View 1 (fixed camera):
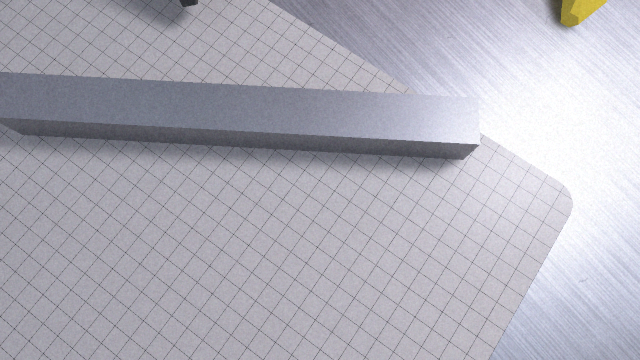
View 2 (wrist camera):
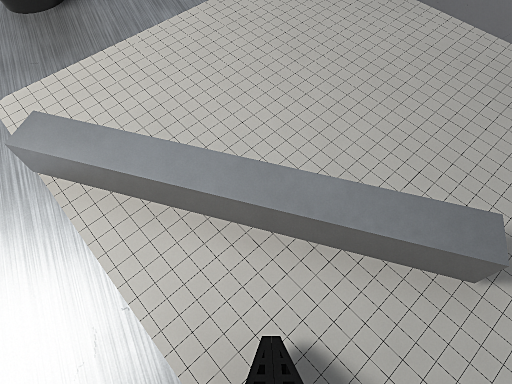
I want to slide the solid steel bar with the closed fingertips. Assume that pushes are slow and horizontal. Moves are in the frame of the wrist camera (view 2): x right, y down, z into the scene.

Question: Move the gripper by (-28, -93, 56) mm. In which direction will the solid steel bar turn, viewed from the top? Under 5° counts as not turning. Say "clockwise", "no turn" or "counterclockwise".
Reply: no turn
